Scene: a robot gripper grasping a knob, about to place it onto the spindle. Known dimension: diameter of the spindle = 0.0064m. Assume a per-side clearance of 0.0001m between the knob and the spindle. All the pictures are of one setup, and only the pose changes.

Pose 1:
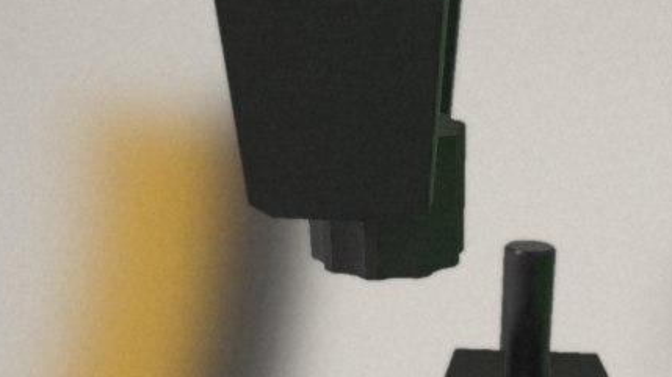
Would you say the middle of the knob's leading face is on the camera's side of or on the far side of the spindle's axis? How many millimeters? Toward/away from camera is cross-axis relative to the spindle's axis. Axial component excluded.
Camera's side, 9 mm
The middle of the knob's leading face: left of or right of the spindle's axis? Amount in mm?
Left, 16 mm
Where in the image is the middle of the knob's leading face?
[388, 251]
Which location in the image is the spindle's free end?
[530, 245]

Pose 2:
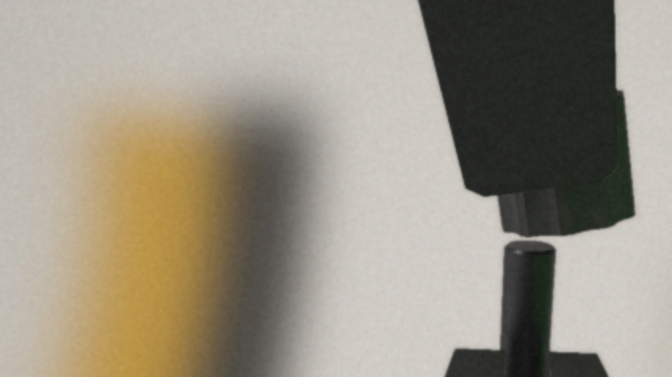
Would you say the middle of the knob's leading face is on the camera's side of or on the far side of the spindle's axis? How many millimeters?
Far side, 1 mm
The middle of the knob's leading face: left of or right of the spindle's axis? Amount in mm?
Right, 4 mm
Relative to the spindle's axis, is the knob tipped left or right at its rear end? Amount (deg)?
Left, 11 degrees
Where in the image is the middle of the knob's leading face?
[568, 219]
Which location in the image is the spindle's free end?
[530, 245]

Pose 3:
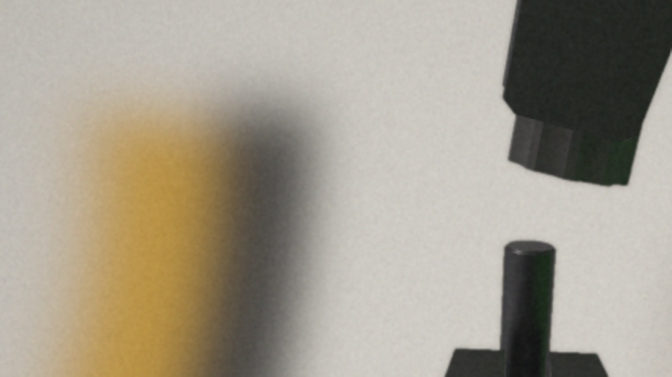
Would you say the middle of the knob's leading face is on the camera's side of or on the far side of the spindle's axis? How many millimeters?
Far side, 11 mm
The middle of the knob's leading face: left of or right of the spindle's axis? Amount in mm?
Right, 4 mm
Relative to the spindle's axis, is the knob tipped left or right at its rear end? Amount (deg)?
Right, 8 degrees
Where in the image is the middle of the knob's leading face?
[568, 170]
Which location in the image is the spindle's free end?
[530, 245]

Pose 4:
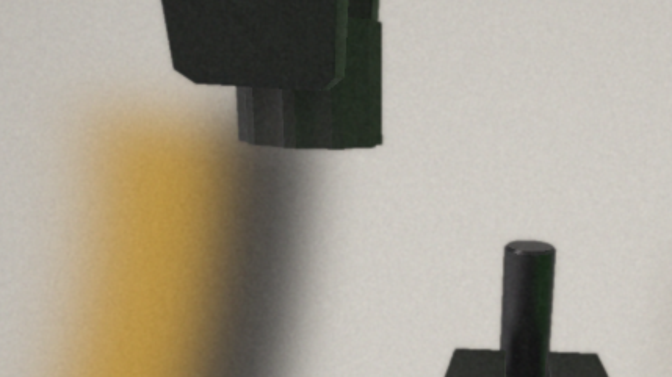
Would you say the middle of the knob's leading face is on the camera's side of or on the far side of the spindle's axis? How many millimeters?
Far side, 5 mm
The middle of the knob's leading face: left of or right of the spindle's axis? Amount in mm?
Left, 26 mm
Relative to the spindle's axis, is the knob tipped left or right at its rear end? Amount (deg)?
0 degrees
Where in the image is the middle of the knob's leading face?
[312, 142]
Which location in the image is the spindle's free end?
[530, 245]
